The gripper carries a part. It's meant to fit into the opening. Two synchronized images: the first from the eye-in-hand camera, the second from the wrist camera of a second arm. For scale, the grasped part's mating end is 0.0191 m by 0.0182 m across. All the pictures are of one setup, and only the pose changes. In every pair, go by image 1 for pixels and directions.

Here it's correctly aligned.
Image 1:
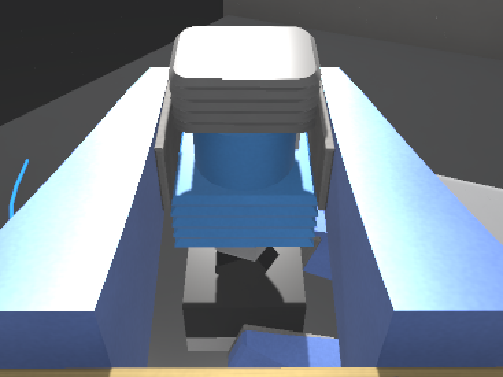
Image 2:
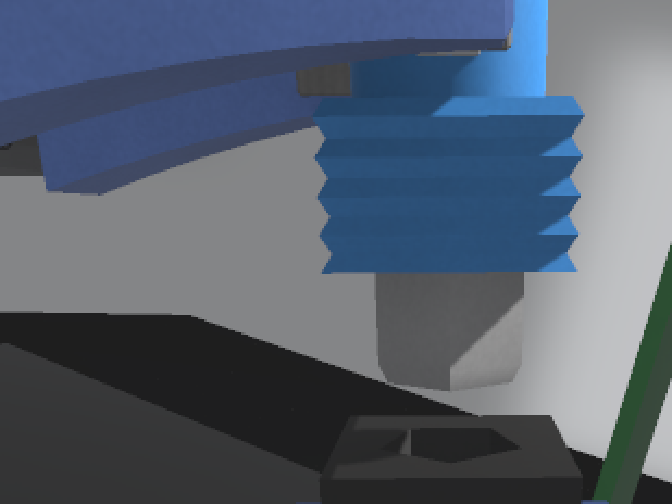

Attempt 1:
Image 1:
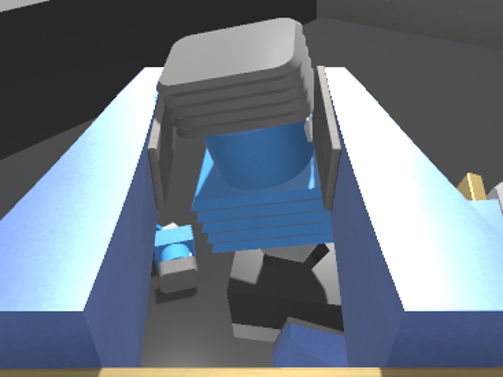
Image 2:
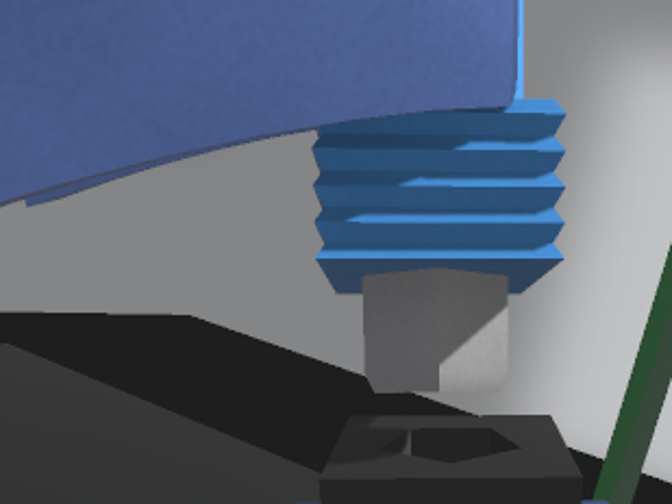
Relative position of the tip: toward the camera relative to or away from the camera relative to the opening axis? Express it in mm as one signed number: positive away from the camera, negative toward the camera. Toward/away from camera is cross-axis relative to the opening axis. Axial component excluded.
-2.1

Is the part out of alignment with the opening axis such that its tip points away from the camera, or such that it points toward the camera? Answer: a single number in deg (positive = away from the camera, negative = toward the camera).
-1
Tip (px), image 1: (294, 237)
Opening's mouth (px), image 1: (293, 246)
